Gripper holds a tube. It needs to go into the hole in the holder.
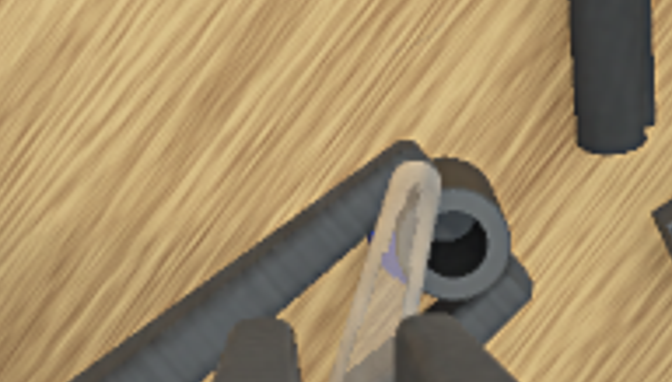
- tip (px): (415, 185)
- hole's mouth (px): (453, 244)
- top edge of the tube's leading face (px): (416, 160)
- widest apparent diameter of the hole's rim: 69 px
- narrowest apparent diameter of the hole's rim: 67 px
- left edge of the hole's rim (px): (418, 244)
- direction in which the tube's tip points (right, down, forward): [0.15, -0.26, 0.95]
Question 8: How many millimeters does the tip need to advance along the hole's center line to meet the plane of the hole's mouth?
Unclear when looking along the axis: about 0 to 17 mm. A look from the side would settle it.
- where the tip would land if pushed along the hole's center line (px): (415, 185)
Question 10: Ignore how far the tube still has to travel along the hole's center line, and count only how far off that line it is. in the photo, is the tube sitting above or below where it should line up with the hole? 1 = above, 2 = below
1
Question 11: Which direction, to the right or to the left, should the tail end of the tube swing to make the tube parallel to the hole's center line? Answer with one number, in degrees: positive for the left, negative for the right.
-4
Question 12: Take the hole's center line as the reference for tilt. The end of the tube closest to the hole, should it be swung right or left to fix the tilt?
It should be swung left.
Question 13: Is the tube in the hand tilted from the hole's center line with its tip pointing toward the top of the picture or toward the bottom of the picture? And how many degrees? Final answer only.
6° up
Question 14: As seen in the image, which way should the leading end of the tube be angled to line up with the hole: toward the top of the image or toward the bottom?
bottom
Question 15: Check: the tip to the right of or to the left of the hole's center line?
left
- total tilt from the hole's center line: 8°
